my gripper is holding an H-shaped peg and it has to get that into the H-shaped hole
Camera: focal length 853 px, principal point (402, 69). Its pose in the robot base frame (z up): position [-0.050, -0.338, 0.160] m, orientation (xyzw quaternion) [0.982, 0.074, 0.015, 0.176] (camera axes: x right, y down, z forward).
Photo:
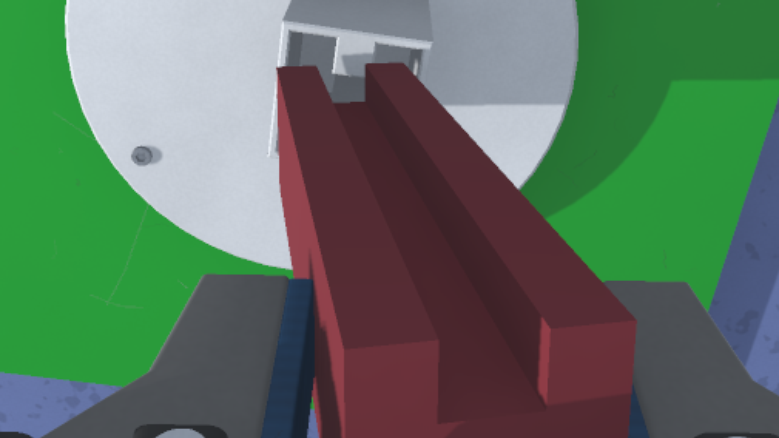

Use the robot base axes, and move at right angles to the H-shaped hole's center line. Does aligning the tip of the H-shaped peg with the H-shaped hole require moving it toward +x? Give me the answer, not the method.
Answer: yes
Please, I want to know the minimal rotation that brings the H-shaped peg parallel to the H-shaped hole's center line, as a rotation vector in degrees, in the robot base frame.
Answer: [9, -10, 0]
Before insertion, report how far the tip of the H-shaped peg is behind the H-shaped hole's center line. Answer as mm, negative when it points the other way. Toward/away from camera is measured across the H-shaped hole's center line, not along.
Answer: 2.7
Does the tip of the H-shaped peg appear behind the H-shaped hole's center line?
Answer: yes
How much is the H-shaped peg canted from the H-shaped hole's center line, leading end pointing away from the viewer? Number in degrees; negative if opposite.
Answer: 9
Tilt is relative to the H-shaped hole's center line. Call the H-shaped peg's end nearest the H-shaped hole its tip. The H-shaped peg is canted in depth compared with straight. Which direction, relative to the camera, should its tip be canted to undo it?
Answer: Toward the camera
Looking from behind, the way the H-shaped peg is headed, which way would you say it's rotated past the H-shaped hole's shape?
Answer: Counterclockwise.
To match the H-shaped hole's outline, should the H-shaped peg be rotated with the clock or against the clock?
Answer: with
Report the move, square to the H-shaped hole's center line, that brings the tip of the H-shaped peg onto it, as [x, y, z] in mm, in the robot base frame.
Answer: [0.7, 2.6, 0.0]
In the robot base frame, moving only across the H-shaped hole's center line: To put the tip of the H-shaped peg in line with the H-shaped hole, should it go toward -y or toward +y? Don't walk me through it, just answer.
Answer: +y
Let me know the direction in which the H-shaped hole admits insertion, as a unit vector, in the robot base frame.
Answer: [0.00, 0.00, -1.00]
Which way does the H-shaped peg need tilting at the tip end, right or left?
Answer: Right
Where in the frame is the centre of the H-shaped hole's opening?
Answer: (348, 102)
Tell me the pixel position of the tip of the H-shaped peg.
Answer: (341, 125)
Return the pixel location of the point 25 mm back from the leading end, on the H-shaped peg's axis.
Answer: (362, 175)
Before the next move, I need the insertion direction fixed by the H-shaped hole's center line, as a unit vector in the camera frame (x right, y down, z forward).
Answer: [0.00, -0.35, 0.94]
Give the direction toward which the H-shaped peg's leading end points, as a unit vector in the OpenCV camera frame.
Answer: [-0.19, -0.22, 0.96]
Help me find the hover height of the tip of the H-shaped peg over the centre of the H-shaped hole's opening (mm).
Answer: 4.5 mm
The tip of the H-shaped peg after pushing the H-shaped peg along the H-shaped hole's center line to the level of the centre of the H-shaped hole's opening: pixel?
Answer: (342, 115)
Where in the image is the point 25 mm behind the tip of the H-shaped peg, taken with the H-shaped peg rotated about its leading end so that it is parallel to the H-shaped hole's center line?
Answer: (330, 196)
